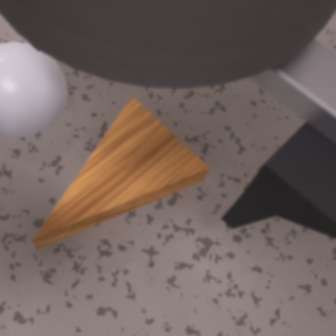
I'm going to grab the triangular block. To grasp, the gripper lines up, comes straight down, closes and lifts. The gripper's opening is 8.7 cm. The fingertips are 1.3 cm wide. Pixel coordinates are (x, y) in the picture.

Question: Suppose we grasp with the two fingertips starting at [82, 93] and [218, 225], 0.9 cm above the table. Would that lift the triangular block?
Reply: Yes
